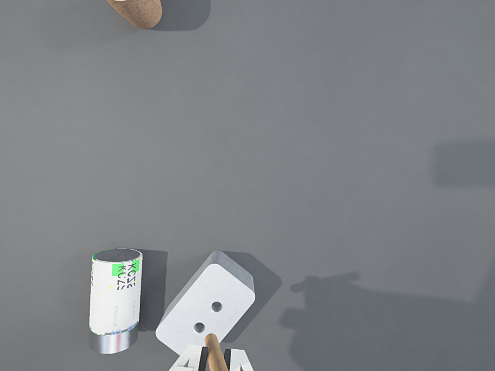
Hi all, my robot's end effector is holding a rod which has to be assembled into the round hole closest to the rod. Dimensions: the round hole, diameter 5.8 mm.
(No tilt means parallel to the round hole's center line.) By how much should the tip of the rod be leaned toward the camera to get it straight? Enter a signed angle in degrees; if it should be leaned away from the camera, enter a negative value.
17°
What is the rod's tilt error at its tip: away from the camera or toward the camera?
The tip is off by 17° away from the camera.
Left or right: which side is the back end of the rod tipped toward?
Right
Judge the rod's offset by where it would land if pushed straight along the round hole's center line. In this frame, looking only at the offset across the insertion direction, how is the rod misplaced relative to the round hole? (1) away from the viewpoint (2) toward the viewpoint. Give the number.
2
